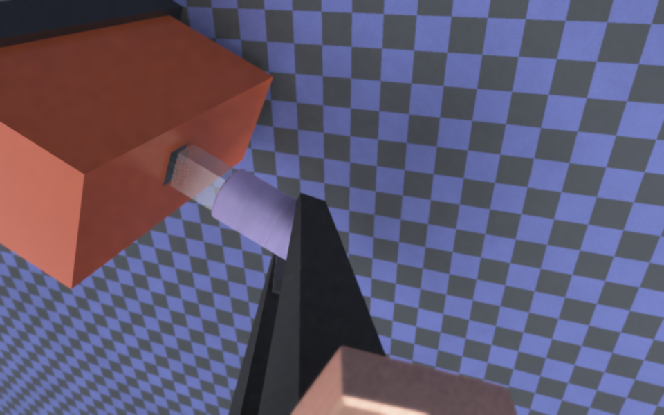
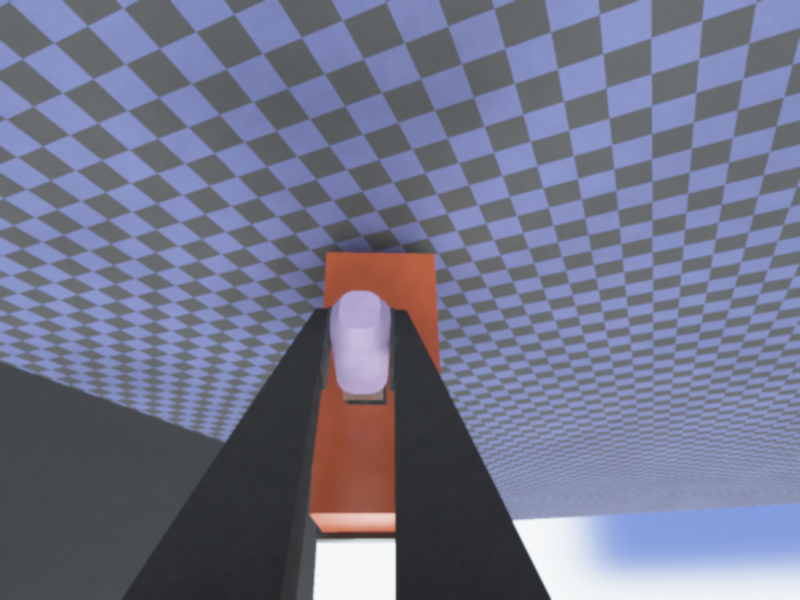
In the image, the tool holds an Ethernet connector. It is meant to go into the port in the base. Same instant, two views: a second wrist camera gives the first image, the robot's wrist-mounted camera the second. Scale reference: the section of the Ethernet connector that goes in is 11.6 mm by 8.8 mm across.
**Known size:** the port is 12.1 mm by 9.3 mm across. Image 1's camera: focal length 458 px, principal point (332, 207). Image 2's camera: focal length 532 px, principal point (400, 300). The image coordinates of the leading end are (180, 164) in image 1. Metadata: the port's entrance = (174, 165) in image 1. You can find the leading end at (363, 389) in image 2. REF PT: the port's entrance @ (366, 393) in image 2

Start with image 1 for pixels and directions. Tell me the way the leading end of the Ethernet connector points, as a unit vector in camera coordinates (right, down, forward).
[-0.86, -0.51, 0.04]
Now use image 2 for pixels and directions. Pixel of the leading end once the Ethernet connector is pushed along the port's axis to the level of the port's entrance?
(363, 391)
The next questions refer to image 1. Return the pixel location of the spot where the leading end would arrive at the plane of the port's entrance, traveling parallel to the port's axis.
(176, 161)
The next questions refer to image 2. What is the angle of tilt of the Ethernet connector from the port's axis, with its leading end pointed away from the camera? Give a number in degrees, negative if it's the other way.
-1
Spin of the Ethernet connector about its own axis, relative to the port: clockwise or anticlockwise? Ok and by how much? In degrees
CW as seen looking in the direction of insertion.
1° clockwise
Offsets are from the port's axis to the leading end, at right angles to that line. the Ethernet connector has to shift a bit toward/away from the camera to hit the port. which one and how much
toward, 1 mm
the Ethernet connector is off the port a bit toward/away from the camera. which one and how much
away, 1 mm
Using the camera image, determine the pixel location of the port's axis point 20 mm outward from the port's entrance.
(365, 368)
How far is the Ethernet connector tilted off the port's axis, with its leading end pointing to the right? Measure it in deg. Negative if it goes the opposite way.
0
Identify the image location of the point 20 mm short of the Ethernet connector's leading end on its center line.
(362, 362)
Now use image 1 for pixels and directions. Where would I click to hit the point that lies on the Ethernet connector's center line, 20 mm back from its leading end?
(242, 200)
